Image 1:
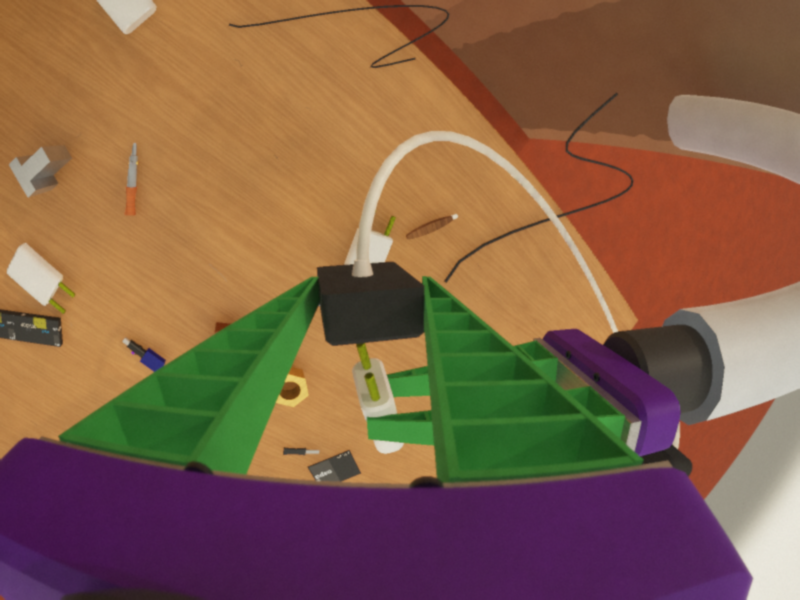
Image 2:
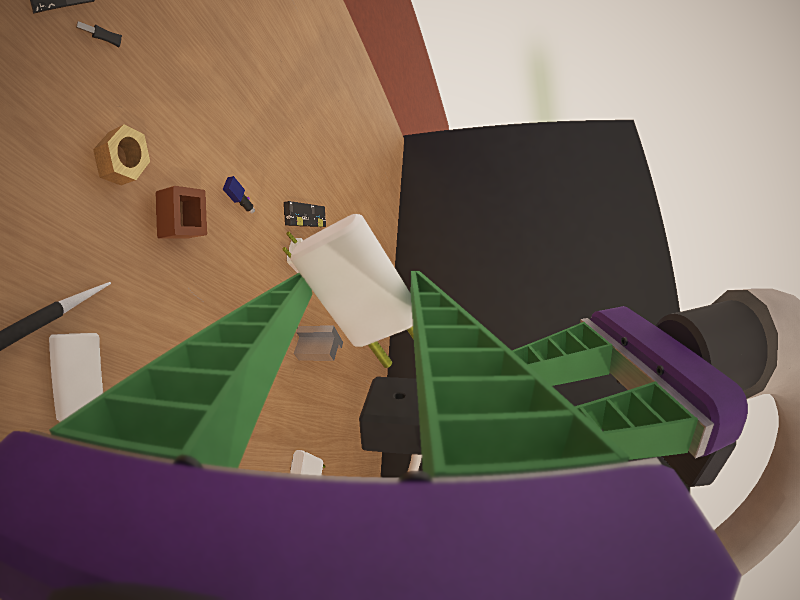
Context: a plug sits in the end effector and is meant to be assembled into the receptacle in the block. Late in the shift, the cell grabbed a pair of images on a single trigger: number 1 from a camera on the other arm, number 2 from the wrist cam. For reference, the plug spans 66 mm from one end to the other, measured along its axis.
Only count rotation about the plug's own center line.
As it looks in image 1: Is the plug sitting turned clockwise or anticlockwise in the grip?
anticlockwise
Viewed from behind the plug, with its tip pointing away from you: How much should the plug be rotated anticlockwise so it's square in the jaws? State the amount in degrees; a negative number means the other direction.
5
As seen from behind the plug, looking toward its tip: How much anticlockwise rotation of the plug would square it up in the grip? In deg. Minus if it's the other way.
5
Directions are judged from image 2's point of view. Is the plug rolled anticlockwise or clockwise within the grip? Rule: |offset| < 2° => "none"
clockwise
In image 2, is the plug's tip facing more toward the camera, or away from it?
away
